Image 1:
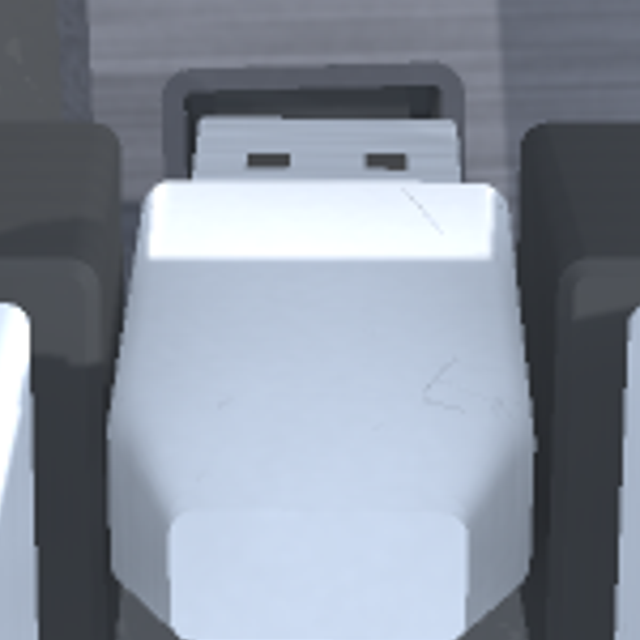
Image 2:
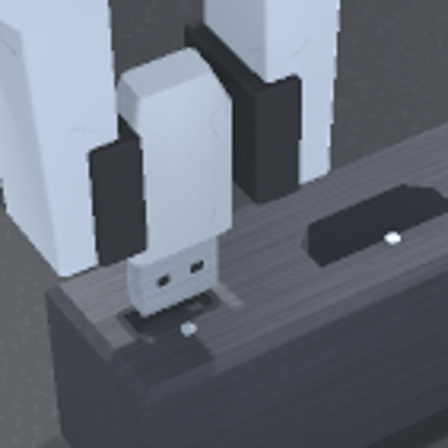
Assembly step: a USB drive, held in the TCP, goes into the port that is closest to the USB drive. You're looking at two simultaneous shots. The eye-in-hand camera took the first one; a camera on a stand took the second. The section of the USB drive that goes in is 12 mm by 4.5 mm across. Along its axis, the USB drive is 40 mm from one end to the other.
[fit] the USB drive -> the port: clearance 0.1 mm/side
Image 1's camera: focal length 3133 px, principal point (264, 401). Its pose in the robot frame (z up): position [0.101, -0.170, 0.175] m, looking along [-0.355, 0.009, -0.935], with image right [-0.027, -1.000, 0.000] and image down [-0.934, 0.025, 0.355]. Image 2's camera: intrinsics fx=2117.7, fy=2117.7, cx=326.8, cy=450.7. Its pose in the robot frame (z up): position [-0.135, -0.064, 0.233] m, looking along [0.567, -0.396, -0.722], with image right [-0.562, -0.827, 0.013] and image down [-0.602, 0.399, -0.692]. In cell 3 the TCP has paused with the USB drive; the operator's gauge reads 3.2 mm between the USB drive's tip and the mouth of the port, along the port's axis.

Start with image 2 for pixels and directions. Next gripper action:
Swing the USB drive's back end 5° further from the camera, pivoting on its leading end. Shift the USB drive 0.7 mm to the left. Then push it straight in.
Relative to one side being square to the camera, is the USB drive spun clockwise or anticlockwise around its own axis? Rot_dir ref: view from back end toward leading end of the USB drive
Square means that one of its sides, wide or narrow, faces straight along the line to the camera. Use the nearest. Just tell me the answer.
anticlockwise
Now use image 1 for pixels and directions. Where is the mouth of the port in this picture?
(313, 136)
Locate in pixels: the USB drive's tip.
(327, 161)
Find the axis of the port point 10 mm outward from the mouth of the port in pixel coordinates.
(316, 197)
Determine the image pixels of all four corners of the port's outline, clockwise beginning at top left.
(183, 91), (441, 84), (442, 180), (187, 187)
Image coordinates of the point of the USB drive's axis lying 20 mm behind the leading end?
(323, 340)
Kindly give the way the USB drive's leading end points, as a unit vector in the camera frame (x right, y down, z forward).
[0.03, -0.44, 0.90]
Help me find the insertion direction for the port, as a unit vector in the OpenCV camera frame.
[0.00, -0.36, 0.93]
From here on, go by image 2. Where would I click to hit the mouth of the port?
(169, 309)
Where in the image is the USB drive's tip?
(172, 292)
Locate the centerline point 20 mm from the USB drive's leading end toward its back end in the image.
(170, 189)
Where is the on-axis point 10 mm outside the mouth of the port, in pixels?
(166, 255)
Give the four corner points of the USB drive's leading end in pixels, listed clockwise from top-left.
(127, 297), (201, 266), (218, 286), (143, 318)
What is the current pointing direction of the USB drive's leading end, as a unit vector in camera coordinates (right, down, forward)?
[-0.04, 0.63, 0.78]
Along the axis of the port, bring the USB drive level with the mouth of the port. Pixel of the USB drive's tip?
(173, 309)
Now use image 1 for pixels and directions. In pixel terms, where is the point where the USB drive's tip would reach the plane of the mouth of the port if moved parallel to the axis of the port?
(326, 142)
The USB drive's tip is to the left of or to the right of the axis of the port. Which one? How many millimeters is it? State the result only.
0.6 mm right
